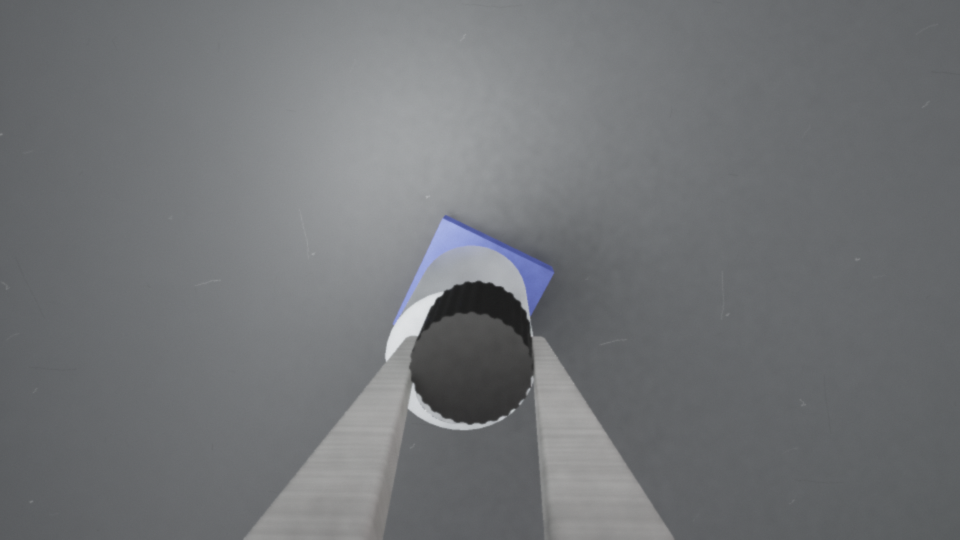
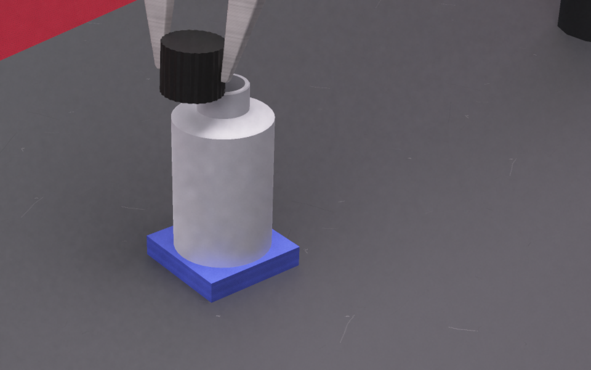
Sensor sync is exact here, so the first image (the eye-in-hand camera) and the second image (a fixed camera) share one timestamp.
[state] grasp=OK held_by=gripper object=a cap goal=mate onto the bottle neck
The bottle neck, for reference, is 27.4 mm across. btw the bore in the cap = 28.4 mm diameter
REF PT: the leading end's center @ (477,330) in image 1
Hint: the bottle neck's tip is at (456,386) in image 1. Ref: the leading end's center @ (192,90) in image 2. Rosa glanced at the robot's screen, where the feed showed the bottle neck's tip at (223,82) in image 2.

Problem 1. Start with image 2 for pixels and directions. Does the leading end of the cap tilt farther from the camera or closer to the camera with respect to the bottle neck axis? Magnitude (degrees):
Closer, 1.5°

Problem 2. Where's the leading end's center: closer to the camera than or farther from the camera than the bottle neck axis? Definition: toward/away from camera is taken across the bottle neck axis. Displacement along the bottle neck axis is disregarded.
Closer

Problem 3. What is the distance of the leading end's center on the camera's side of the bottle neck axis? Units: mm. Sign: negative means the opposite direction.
14
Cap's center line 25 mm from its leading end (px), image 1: (471,368)
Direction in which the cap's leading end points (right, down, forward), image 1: [0.06, -0.28, 0.96]
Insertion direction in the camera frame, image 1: [0.04, -0.25, 0.97]
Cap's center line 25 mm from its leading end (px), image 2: (193,43)
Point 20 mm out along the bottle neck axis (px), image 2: (223,46)
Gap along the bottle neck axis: 2 mm
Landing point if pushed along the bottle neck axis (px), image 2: (192,94)
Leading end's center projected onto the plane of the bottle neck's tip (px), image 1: (477,328)

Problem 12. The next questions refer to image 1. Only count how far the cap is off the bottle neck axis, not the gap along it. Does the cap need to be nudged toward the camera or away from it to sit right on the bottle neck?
Away from it

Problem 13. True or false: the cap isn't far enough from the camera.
True
